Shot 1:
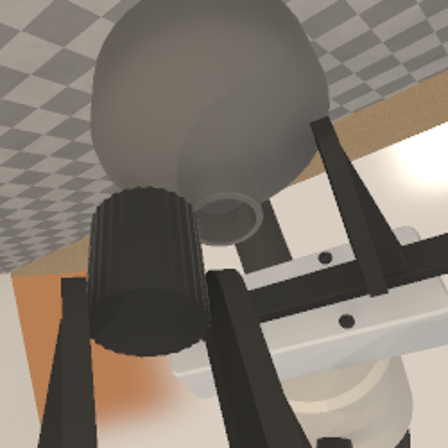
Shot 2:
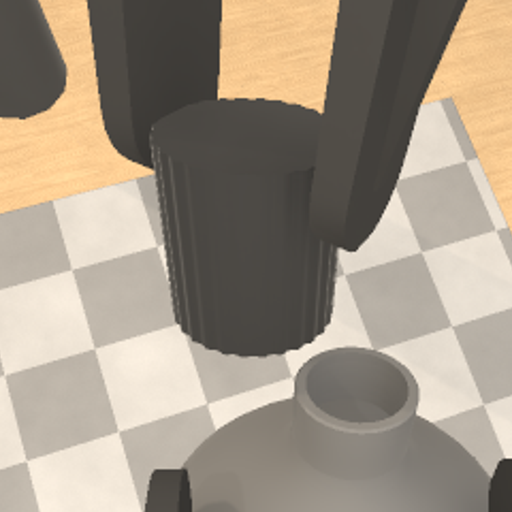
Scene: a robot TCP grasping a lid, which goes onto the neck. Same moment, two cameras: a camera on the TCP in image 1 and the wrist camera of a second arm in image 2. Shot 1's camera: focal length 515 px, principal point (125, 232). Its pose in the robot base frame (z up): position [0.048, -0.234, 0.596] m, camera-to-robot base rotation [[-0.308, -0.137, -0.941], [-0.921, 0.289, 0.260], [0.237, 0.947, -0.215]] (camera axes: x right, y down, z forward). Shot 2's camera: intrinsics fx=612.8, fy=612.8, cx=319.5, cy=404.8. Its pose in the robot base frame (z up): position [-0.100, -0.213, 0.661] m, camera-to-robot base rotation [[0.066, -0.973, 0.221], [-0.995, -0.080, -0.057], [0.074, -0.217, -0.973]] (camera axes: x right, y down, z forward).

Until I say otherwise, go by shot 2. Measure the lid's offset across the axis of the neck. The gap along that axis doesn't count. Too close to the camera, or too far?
Too far.

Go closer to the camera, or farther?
Closer.
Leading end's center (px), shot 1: (144, 226)
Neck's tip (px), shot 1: (223, 222)
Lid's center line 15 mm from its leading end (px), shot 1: (146, 278)
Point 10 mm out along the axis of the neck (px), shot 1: (229, 253)
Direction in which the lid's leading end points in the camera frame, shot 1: [0.00, -0.74, 0.68]
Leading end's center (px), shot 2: (253, 306)
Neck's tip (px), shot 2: (357, 385)
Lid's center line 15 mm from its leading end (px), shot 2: (252, 217)
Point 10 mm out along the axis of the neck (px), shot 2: (364, 332)
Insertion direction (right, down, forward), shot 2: [-0.06, 0.71, 0.70]
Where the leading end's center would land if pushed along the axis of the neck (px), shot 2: (254, 332)
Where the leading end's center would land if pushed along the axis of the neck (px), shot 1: (143, 210)

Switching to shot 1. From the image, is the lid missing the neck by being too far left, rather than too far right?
Yes

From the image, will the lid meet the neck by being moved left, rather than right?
No
